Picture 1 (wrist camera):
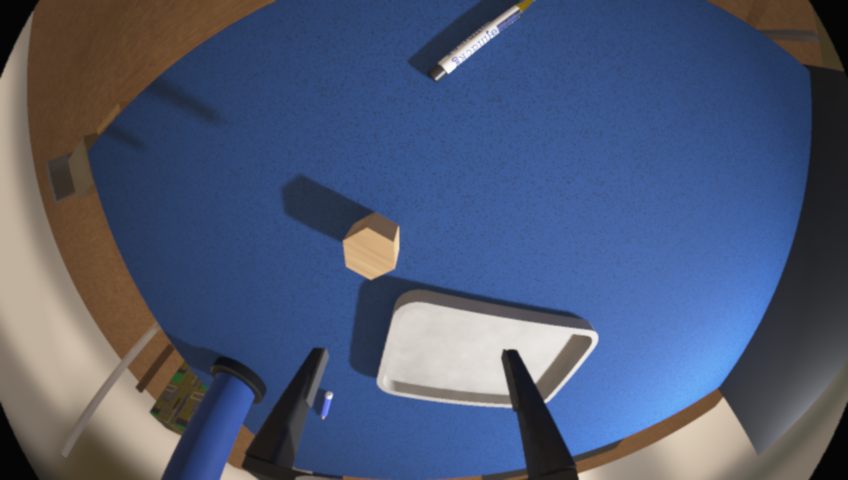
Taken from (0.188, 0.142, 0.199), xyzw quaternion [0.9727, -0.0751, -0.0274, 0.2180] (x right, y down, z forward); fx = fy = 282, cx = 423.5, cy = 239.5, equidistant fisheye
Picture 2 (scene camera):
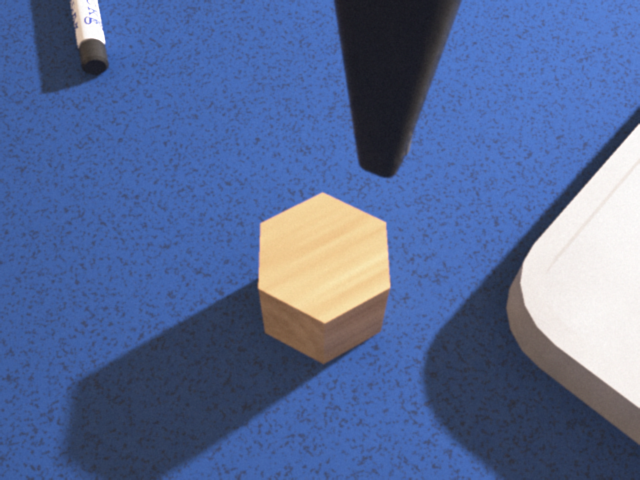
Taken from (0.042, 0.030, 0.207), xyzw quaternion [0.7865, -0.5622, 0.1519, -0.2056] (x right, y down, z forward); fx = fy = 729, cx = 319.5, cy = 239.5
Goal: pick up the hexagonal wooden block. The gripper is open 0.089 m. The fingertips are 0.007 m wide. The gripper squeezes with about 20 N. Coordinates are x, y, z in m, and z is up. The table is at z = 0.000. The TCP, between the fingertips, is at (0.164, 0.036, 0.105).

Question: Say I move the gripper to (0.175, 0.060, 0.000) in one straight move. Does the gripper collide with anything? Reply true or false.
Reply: true

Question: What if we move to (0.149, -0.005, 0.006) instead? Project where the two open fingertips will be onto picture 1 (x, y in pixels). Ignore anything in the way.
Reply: (360, 301) and (462, 301)

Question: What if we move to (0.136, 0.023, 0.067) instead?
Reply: (313, 325) and (446, 329)

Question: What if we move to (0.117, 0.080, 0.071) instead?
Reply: (254, 258) and (398, 259)

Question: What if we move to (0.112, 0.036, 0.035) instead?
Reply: (295, 285) and (409, 288)

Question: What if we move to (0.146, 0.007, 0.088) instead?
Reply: (326, 364) and (467, 368)

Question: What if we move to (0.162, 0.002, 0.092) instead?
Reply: (350, 373) and (493, 374)

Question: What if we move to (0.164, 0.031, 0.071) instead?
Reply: (345, 318) and (491, 318)
